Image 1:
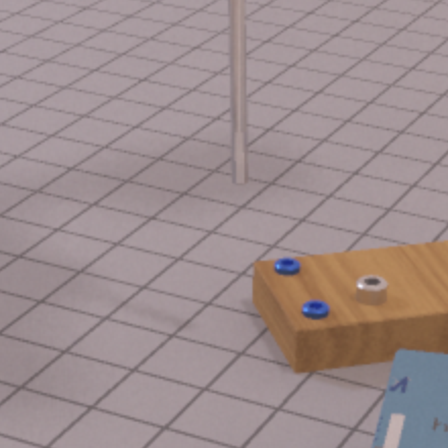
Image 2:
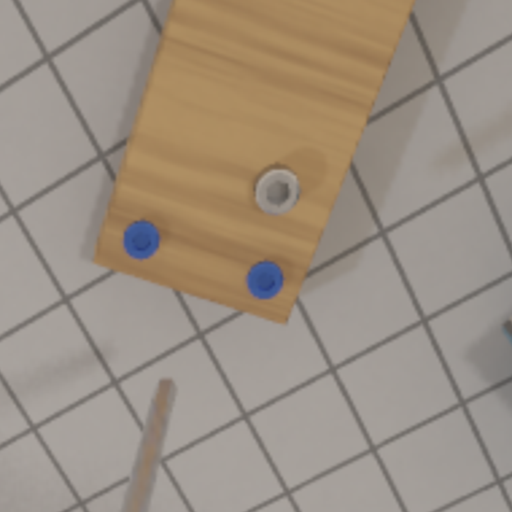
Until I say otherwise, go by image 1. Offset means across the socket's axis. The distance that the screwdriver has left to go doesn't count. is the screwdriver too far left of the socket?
yes
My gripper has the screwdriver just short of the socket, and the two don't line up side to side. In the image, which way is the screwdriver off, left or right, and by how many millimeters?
Left, 25 mm
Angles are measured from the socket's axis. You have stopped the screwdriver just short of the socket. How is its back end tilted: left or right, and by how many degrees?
Left, 2°
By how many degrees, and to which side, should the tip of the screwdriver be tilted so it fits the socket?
2° to the left
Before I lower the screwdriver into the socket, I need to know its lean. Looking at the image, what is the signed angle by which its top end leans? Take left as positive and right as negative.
2°
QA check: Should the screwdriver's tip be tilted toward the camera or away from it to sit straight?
The tip should be tilted 6° away from the camera.
